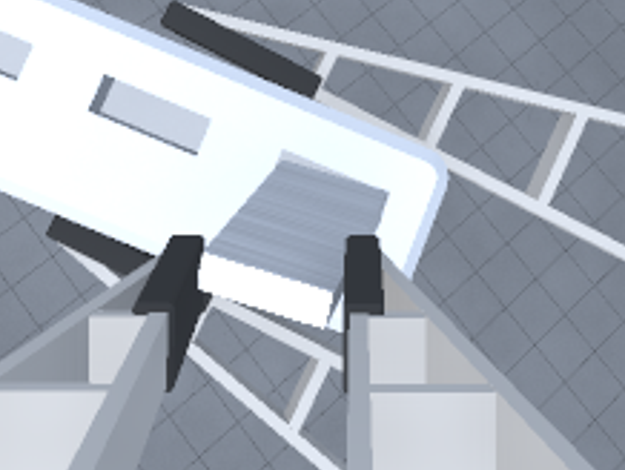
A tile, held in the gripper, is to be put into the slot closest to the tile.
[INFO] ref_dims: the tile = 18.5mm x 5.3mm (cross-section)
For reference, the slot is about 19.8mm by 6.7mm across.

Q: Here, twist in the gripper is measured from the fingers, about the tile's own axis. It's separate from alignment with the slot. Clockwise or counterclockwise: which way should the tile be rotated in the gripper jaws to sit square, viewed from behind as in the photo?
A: Counterclockwise
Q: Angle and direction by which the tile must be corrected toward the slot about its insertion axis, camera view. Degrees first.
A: 8° clockwise
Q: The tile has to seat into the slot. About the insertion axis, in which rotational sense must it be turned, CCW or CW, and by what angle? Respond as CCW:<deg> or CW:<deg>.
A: CW:8
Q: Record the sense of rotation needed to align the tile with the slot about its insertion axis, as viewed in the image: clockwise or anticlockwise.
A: clockwise
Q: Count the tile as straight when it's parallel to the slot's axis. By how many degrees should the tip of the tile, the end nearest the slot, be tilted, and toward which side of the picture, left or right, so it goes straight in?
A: 15° to the left
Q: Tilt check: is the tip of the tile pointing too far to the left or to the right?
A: right
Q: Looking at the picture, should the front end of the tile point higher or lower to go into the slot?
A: lower
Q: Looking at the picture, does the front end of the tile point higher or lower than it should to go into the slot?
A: higher
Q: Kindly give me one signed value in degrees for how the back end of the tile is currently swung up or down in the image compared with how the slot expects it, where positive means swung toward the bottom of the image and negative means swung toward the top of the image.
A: +14°
